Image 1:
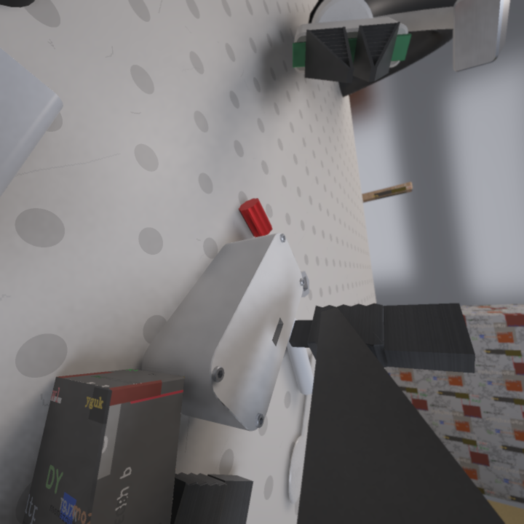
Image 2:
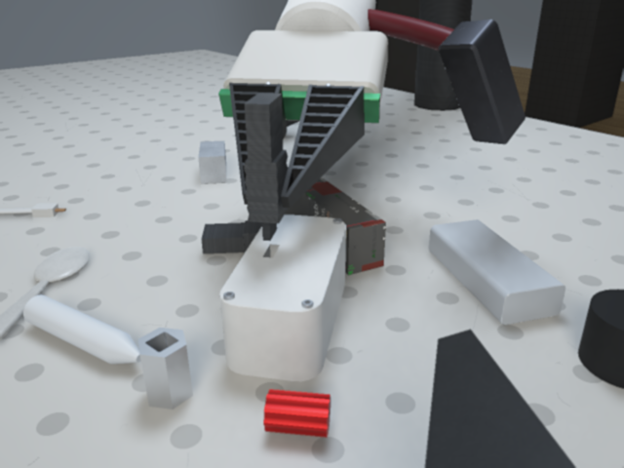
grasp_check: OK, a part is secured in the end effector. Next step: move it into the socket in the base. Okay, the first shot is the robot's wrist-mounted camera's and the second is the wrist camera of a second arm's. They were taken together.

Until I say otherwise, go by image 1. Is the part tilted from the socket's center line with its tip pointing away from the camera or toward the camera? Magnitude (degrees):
0 degrees
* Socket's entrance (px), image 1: (278, 331)
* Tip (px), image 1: (293, 333)
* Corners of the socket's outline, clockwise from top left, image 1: (280, 317), (283, 323), (275, 346), (271, 340)
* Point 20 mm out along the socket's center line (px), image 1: (316, 332)
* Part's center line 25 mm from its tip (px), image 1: (346, 334)
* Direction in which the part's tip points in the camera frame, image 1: [-0.86, 0.12, 0.50]
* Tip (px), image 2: (270, 235)
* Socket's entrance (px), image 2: (271, 250)
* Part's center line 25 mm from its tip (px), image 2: (267, 187)
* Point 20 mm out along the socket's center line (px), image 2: (269, 213)
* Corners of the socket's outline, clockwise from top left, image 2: (270, 243), (280, 244), (272, 257), (262, 257)
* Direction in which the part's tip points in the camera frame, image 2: [0.01, 0.91, 0.42]
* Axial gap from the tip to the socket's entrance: 8.2 mm
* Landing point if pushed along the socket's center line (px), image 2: (270, 250)
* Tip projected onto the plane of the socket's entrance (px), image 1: (278, 332)
